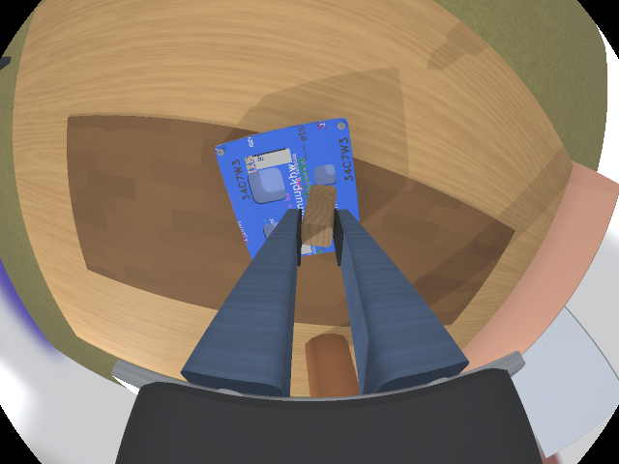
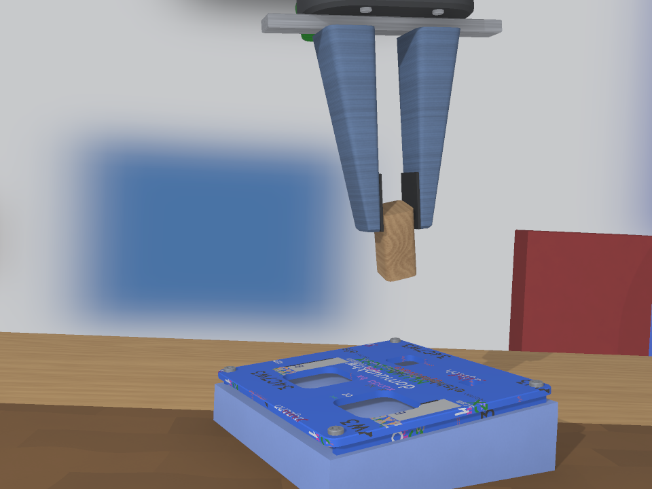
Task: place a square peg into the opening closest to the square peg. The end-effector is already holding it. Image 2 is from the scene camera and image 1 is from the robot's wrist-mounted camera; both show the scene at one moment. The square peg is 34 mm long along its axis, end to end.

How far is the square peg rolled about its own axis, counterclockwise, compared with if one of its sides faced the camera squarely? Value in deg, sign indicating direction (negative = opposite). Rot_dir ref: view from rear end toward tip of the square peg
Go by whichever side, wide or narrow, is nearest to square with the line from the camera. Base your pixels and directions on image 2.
22.8

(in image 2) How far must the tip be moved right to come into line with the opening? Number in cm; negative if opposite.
0.32

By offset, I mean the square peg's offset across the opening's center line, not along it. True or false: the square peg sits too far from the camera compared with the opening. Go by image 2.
False

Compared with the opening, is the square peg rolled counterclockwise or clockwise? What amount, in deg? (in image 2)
10.6° clockwise

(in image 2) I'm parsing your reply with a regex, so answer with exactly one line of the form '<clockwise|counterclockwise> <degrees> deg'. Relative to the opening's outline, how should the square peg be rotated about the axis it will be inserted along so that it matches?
counterclockwise 10.6 deg

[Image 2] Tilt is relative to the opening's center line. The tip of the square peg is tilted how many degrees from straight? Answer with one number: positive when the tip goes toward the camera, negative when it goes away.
-19.0°

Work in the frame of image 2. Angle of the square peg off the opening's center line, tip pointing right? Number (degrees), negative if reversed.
1.2

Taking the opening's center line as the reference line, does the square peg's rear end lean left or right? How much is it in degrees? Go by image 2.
1.2° left
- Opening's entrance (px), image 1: x=325, y=175
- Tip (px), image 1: x=323, y=195
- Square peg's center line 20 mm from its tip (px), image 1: x=319, y=217
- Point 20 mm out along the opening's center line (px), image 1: x=327, y=182
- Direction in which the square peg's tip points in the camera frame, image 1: [0.15, -0.72, 0.68]
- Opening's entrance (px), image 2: x=406, y=360
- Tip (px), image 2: x=396, y=272
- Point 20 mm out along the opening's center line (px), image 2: x=405, y=320
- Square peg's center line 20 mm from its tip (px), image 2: x=394, y=234
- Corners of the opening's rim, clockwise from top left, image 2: x=382, y=359, x=410, y=354, x=431, y=361, x=402, y=366
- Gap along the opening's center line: 4.41 cm
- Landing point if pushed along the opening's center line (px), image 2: x=400, y=362
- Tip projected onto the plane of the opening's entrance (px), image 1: x=320, y=176

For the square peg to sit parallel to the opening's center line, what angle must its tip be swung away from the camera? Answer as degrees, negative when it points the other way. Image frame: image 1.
14.8

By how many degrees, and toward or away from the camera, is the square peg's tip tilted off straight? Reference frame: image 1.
14.8 degrees, toward the camera.
